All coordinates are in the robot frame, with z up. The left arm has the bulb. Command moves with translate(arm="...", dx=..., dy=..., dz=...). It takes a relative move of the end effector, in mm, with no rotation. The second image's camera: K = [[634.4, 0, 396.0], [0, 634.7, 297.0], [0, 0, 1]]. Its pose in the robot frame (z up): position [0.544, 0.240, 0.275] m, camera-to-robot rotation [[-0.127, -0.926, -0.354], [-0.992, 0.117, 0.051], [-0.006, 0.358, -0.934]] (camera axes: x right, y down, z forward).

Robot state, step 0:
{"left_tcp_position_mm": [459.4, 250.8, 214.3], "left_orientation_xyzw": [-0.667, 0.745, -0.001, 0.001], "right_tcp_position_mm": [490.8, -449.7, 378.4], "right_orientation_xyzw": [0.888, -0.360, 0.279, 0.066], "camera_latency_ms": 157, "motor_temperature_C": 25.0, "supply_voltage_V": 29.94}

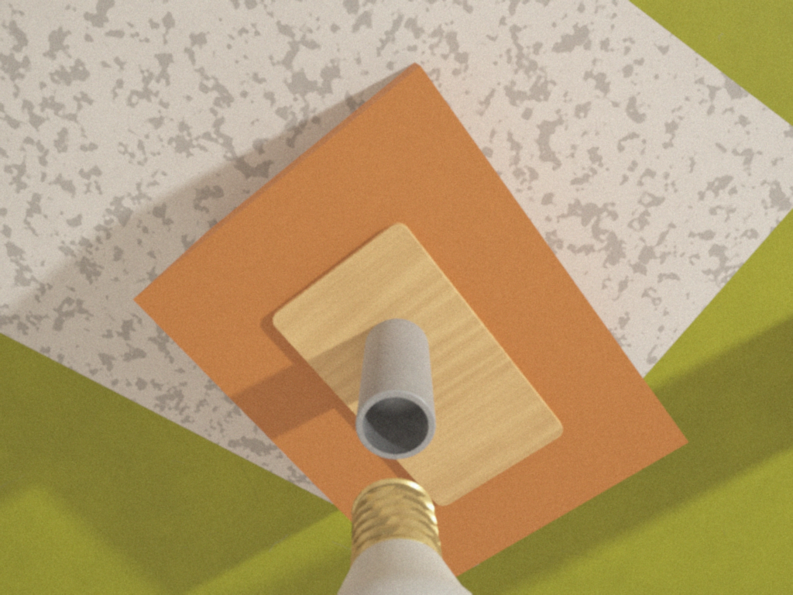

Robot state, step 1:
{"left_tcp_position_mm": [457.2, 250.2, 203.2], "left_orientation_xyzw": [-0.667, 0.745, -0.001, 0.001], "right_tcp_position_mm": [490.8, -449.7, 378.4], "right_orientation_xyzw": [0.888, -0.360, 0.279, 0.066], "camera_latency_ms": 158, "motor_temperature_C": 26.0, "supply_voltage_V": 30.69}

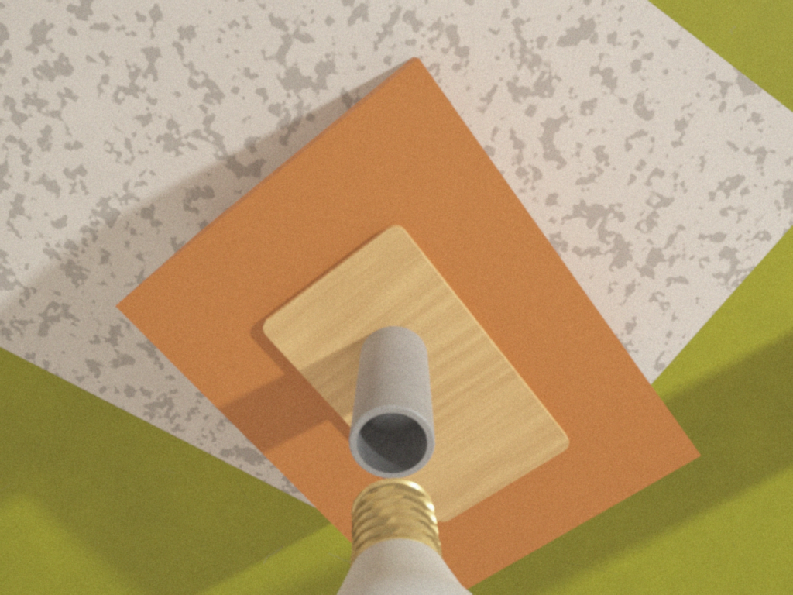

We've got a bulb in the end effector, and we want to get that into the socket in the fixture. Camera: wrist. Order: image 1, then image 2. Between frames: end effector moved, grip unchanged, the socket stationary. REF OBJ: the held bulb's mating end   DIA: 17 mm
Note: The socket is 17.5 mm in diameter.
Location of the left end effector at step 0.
[459.4, 250.8, 214.3]
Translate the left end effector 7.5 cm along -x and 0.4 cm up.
translate(arm="left", dx=-75.0, dy=0.0, dz=4.0)
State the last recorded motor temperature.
26.0 C
